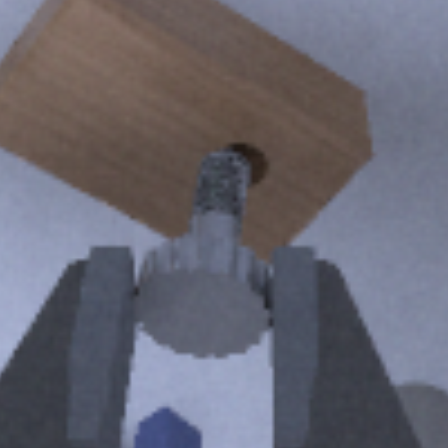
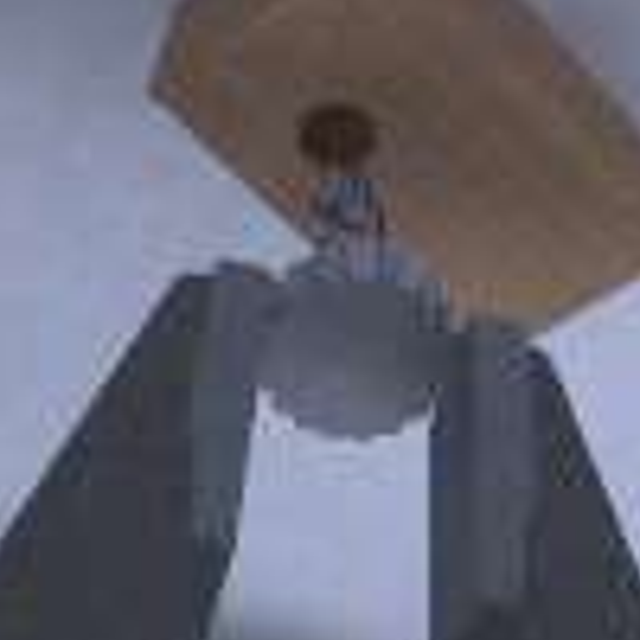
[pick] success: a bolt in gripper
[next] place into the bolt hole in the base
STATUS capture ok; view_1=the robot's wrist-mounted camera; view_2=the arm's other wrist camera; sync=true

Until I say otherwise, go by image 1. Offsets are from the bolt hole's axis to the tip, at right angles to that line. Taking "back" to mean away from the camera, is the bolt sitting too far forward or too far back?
too far forward

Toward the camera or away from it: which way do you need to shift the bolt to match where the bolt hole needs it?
Away

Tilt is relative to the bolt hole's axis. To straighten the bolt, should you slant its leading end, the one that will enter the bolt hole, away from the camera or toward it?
away

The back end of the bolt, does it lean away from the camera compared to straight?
Yes

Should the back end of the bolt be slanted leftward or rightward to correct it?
It should be slanted rightward.

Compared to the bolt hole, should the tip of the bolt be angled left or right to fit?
Left.

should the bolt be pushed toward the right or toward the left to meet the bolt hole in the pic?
toward the right

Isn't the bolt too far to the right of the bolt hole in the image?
No

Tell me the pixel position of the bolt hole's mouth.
(240, 166)

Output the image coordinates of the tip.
(225, 167)

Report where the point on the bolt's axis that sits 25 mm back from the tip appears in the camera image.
(204, 296)

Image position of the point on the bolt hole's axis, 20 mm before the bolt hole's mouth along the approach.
(236, 251)

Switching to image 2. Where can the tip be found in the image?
(345, 194)

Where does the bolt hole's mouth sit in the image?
(336, 136)

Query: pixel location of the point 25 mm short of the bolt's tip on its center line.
(357, 339)

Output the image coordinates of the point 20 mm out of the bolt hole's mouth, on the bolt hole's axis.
(323, 256)

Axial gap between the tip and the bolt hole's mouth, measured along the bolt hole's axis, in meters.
0.0050 m

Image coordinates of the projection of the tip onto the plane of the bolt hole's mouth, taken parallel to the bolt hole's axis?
(347, 166)

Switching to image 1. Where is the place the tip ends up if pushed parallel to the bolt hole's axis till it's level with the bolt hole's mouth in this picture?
(226, 147)

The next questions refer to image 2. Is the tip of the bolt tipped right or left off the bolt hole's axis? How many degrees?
Left, 6 degrees
